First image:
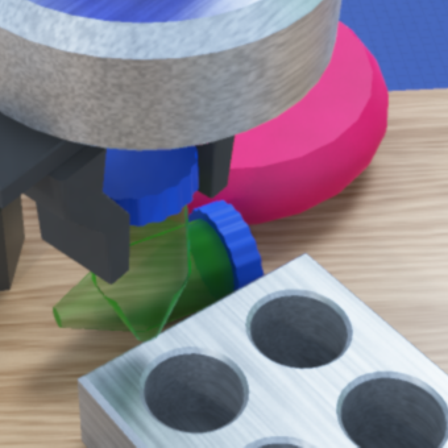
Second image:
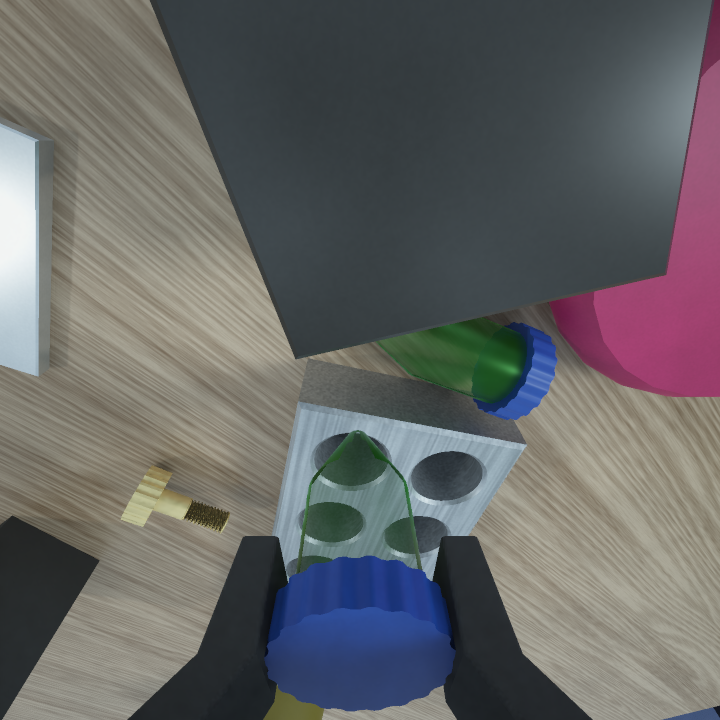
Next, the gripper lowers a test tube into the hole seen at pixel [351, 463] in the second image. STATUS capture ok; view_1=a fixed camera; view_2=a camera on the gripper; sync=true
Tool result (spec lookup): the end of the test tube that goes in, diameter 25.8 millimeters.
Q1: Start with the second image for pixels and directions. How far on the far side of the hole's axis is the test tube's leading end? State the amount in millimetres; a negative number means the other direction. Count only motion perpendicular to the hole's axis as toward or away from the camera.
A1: -18.0
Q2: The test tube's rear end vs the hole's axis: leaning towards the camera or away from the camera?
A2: Towards
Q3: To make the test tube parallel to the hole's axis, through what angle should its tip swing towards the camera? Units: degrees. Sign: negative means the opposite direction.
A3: 5
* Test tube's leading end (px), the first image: (146, 333)
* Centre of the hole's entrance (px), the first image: (193, 388)
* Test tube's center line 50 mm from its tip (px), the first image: (133, 189)
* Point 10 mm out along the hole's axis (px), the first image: (194, 364)
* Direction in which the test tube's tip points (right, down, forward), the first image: [0.12, 0.80, 0.59]
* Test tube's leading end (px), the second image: (357, 438)
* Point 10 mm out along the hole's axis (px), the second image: (350, 486)
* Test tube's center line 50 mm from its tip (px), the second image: (359, 603)
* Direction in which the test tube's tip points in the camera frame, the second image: [-0.01, -0.44, 0.90]
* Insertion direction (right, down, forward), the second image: [0.00, -0.52, 0.86]
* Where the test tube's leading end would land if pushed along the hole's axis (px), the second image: (357, 424)
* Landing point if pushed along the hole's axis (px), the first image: (147, 349)
